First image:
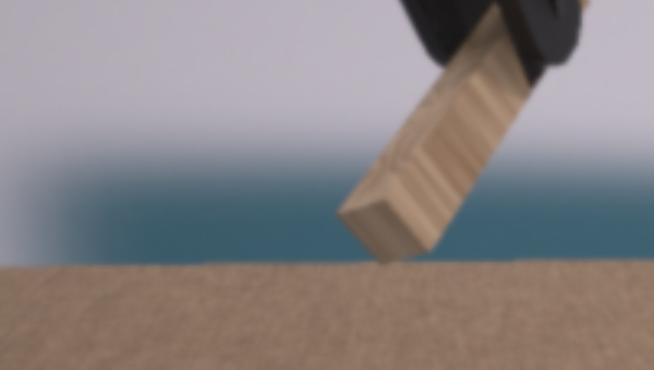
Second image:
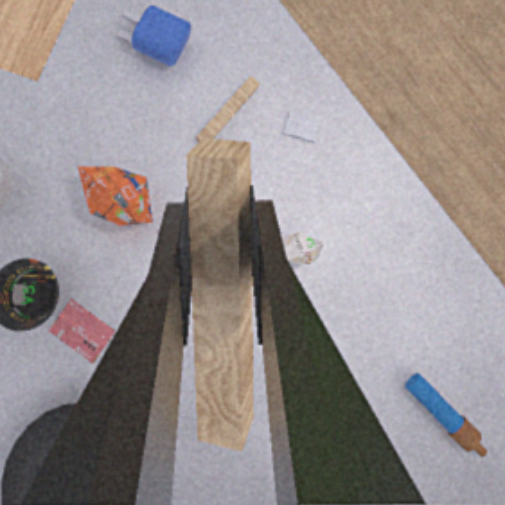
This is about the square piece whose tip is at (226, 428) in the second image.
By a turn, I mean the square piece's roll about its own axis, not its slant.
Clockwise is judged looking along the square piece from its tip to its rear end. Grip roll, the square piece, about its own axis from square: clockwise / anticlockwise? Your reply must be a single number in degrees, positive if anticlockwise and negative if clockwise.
+17
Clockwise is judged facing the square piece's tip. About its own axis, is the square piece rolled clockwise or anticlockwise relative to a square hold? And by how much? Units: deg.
17 degrees anticlockwise
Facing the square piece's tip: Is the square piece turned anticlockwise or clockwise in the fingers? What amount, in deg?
17 degrees anticlockwise
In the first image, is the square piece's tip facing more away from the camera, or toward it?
Toward
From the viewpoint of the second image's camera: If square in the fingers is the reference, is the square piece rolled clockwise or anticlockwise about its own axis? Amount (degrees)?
17 degrees clockwise
